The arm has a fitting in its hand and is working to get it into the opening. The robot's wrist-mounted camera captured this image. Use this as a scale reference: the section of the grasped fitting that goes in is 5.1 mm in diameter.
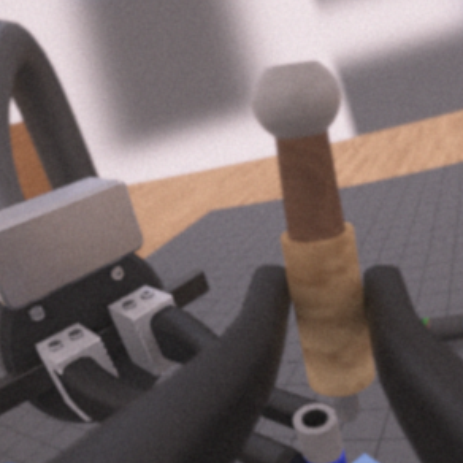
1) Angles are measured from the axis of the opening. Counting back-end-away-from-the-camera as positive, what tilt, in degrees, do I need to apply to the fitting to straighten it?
-9 degrees
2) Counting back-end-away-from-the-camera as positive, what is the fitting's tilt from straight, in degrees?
9 degrees
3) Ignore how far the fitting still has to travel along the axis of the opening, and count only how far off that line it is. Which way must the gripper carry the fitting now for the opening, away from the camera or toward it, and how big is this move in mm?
Away from the camera, 4 mm.
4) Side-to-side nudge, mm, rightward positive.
-7 mm
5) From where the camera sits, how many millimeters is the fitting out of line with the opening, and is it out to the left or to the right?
7 mm, to the right
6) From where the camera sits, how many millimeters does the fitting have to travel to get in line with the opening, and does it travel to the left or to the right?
7 mm, to the left
